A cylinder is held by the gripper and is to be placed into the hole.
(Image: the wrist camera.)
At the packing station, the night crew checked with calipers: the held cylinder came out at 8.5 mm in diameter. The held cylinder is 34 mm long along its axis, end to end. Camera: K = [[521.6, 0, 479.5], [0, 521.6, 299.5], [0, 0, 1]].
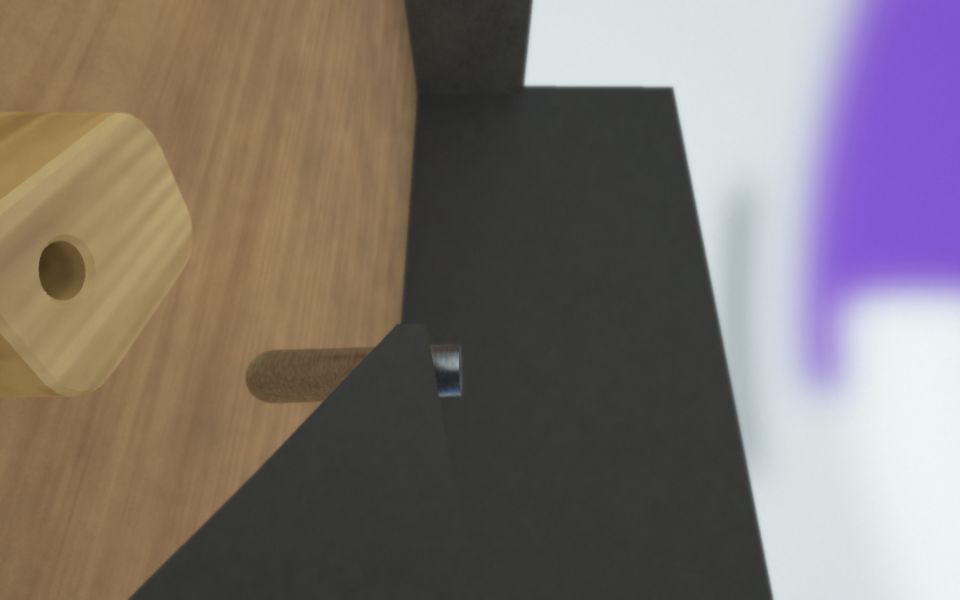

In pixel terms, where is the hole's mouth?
[69, 270]

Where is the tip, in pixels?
[248, 377]

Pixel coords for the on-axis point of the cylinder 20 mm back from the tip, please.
[374, 373]

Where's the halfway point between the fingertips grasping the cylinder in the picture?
[414, 360]

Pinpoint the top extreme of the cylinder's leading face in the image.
[248, 365]

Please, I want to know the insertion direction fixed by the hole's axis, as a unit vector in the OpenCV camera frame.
[-1.00, -0.01, 0.00]

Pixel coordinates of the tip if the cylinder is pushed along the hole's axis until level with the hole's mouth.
[71, 376]

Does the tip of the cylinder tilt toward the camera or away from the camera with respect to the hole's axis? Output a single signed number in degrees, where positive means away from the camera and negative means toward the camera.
1

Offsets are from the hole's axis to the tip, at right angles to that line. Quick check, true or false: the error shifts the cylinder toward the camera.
False

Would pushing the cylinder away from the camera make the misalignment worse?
Yes

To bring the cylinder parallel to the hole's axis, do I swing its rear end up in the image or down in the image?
down
